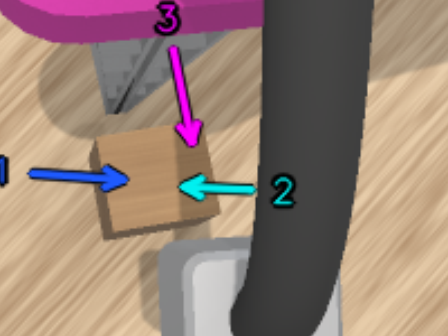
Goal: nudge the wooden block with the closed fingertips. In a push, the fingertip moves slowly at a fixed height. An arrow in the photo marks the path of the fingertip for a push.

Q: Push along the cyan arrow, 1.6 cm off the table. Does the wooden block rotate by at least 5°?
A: No
